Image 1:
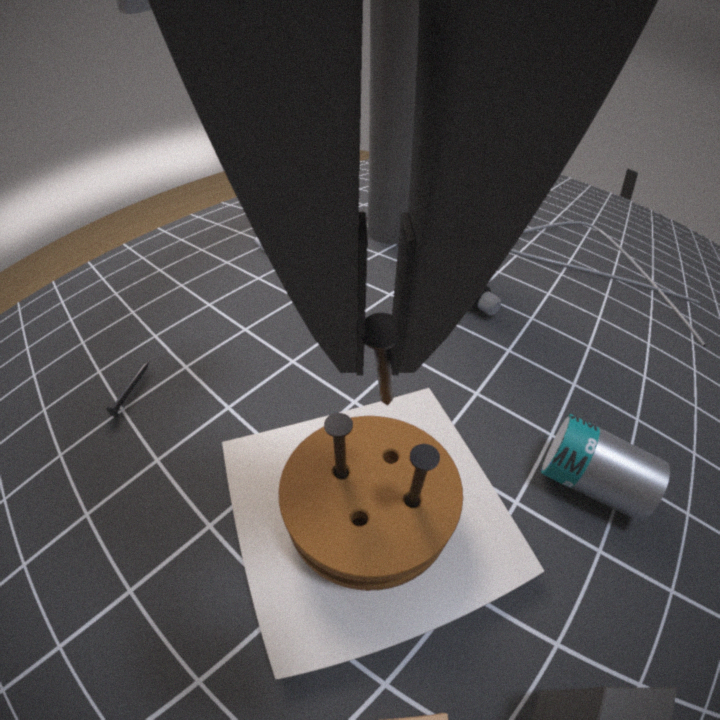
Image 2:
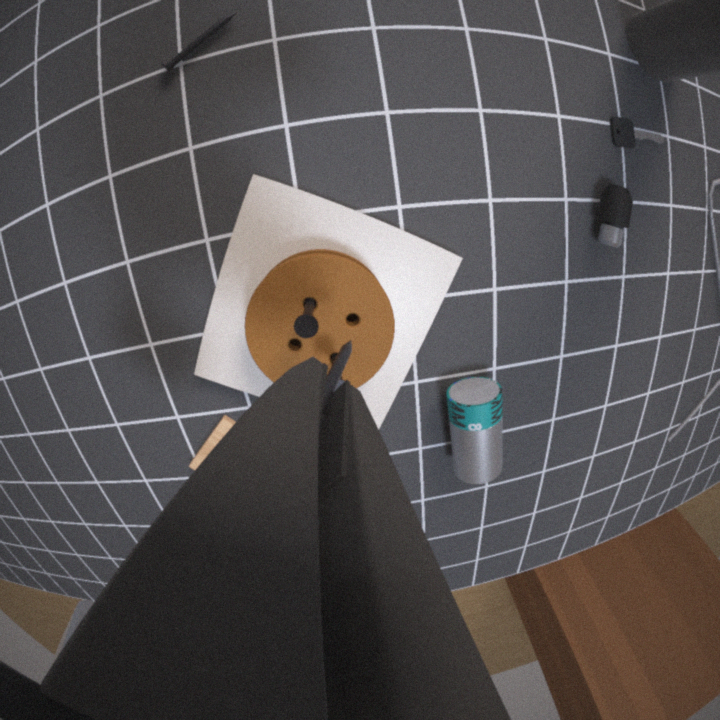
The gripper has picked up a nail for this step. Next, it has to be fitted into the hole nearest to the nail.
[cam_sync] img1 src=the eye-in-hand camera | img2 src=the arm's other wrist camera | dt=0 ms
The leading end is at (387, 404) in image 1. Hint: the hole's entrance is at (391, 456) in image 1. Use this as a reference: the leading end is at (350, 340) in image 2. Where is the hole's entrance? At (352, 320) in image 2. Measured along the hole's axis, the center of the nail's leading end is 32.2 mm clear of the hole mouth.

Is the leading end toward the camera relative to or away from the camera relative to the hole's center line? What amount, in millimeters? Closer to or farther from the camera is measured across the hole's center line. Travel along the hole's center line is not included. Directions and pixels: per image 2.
toward, 3 mm
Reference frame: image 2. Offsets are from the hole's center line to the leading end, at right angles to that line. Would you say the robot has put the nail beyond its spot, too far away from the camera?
No
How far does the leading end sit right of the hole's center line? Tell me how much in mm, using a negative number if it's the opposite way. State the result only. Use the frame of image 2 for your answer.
-2
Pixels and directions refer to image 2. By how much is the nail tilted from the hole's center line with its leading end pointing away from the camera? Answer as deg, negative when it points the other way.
-7
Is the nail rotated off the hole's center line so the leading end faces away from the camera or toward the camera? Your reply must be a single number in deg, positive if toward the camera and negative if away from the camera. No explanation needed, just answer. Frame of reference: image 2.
7
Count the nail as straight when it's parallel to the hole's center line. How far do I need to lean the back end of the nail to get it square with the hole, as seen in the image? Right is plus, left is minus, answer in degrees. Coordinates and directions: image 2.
19°
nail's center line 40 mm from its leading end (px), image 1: (381, 344)
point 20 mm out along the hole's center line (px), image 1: (395, 426)
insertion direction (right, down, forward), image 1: [-0.01, 0.74, 0.68]
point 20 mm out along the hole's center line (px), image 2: (355, 335)
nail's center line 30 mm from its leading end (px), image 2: (327, 388)
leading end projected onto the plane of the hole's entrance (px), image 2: (346, 315)
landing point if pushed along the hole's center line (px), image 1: (382, 456)
